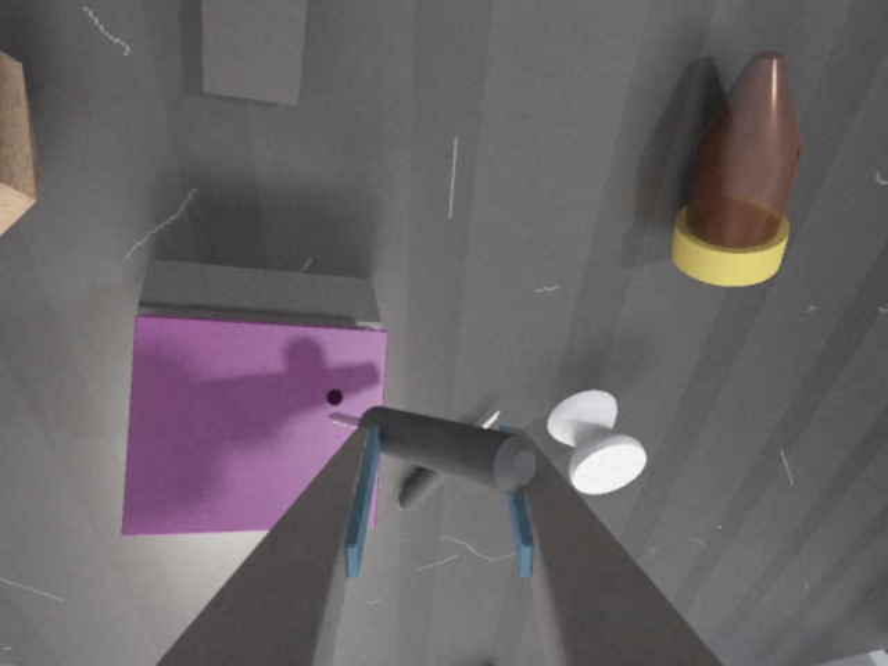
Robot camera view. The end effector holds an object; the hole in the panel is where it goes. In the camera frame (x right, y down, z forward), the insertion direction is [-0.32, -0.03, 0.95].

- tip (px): (328, 415)
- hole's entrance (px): (334, 397)
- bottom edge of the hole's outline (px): (334, 405)
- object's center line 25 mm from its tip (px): (389, 431)

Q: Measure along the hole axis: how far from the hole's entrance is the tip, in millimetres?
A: Hard to tell from nearly end-on: about 0 to 11 mm. A side view would settle it.
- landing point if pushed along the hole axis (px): (323, 410)
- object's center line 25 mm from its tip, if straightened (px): (346, 435)

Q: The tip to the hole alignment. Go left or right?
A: right

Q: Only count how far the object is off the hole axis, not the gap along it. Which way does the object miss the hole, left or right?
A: left

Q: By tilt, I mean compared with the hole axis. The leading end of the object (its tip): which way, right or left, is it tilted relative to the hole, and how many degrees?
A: Left, 20.4°

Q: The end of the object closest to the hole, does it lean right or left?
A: It leans left.

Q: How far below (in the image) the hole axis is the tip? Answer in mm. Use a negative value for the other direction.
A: +3.1

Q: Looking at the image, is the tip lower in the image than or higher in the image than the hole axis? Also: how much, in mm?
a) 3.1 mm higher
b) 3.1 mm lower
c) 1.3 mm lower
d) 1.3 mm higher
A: b
